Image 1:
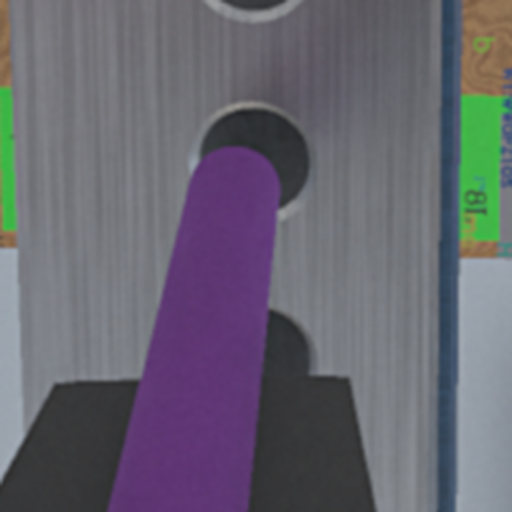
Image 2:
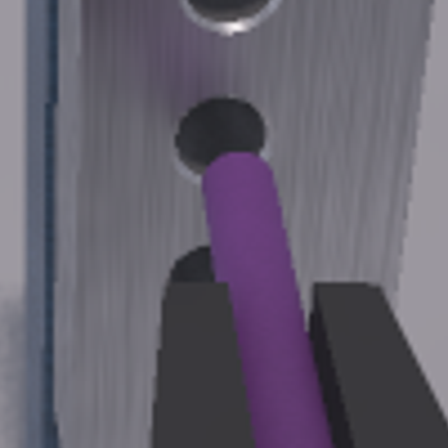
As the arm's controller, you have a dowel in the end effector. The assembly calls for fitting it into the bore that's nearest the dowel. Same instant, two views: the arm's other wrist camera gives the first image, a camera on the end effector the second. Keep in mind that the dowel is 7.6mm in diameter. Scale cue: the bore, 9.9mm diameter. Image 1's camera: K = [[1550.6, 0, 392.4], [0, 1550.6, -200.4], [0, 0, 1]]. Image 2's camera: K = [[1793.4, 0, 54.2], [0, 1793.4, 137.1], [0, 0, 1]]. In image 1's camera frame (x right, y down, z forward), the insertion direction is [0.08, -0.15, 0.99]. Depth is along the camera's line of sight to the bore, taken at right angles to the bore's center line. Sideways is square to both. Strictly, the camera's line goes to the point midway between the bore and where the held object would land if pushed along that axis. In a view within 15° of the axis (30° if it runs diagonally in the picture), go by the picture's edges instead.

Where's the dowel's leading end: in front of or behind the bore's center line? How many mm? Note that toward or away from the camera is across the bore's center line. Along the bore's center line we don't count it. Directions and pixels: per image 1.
in front, 1 mm
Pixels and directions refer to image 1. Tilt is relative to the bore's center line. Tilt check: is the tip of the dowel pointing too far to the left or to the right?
left
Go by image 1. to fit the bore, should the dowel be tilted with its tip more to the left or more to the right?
right
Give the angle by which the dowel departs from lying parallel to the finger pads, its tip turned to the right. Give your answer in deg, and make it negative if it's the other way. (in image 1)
0
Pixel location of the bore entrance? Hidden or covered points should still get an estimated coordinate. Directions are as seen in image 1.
(253, 164)
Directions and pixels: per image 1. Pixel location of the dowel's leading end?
(234, 190)
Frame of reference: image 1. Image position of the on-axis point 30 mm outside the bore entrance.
(180, 331)
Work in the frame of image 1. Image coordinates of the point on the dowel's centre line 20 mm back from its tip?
(213, 307)
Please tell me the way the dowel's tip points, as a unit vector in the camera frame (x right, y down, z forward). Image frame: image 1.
[-0.03, -0.16, 0.99]
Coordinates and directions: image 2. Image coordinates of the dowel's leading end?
(238, 183)
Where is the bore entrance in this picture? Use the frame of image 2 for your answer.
(222, 141)
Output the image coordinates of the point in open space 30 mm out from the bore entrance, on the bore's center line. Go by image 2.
(283, 300)
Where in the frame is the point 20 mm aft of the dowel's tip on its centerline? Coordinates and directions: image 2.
(257, 291)
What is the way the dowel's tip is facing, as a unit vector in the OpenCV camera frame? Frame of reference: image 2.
[0.00, -0.48, 0.88]
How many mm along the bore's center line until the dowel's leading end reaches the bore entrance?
8 mm
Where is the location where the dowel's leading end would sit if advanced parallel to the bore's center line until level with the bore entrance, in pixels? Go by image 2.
(224, 147)
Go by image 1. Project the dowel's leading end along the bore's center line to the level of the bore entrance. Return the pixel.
(249, 155)
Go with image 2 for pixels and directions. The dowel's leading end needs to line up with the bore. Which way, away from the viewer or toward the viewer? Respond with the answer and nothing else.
toward
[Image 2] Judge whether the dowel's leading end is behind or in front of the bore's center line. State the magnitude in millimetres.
behind, 1 mm
